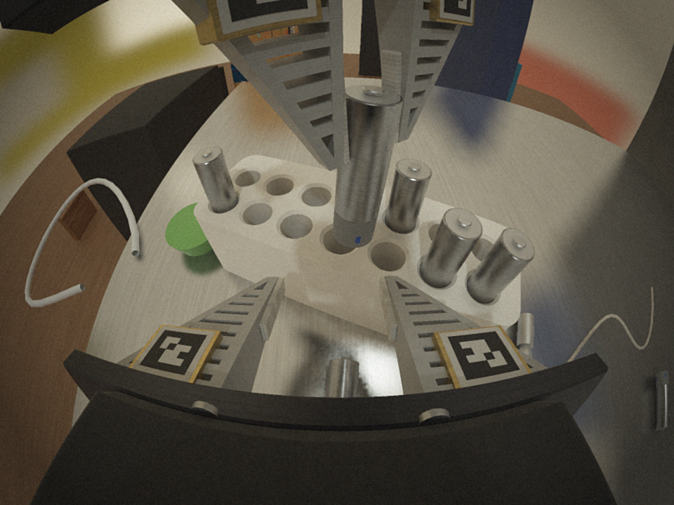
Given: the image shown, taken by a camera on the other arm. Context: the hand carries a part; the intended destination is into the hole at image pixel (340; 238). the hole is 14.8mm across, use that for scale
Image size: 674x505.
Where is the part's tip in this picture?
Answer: (352, 232)
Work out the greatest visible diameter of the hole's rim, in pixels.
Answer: 35
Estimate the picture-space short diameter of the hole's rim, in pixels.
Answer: 27
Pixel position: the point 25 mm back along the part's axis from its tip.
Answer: (361, 175)
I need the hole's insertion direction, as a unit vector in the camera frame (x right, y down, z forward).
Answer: [-0.01, 0.59, 0.81]
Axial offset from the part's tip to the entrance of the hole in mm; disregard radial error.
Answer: 14.8 mm
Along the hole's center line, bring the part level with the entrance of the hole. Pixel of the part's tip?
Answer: (350, 256)
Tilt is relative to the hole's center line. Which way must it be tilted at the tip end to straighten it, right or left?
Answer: right
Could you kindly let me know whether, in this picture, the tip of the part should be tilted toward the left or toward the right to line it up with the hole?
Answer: The tip should be tilted toward the right.
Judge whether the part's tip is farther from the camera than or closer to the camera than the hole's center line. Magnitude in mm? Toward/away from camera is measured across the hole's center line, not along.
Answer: 9.1 mm closer
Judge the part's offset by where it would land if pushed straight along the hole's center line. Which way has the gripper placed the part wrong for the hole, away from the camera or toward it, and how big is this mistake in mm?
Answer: Toward the camera, 9.1 mm.
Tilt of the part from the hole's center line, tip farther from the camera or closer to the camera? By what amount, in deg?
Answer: 0°
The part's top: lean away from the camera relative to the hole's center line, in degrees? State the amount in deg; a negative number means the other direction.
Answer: 0
